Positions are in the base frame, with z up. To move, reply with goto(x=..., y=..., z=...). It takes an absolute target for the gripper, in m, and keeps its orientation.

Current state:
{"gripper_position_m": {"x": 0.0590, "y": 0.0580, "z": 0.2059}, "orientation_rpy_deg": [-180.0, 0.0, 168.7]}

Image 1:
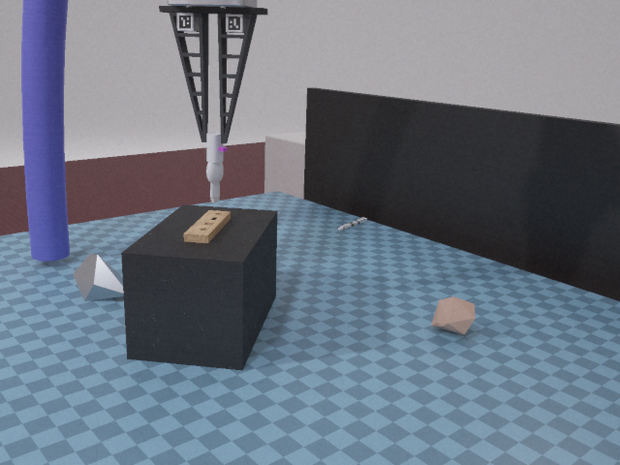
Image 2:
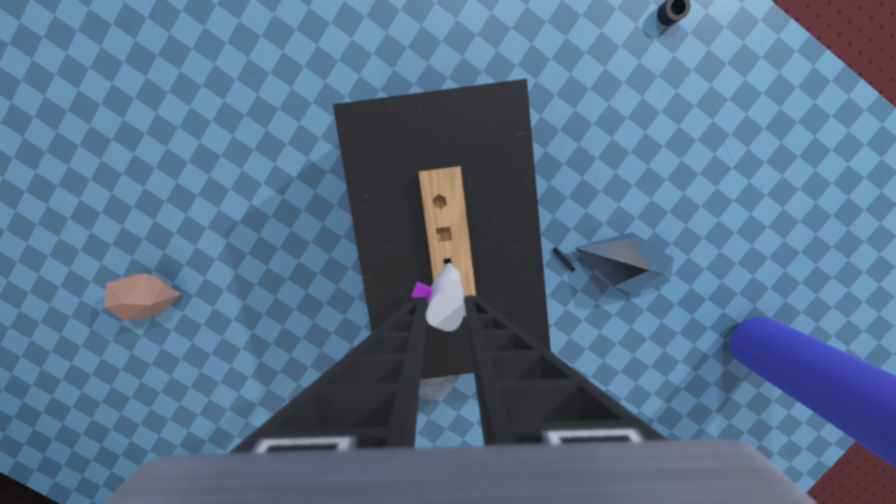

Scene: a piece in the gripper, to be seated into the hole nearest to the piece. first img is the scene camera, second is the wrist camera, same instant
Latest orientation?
[-180.0, 0.0, 168.7]
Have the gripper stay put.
goto(x=0.0590, y=0.0580, z=0.2059)
